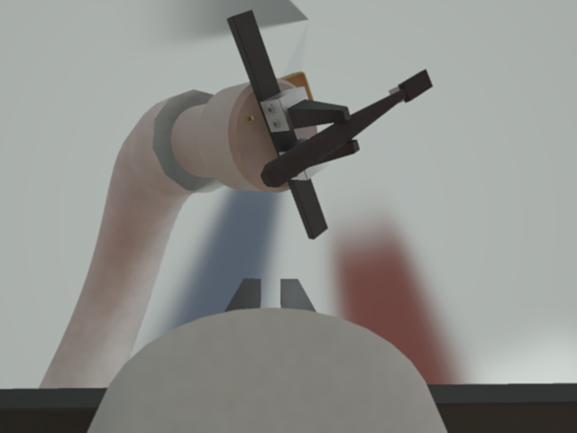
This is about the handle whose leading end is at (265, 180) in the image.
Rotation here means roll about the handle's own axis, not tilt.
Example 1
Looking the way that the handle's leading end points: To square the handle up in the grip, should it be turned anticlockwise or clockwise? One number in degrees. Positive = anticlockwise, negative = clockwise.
12
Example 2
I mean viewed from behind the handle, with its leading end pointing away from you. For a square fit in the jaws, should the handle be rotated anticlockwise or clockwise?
anticlockwise
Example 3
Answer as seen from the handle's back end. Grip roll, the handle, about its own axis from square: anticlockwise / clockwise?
clockwise
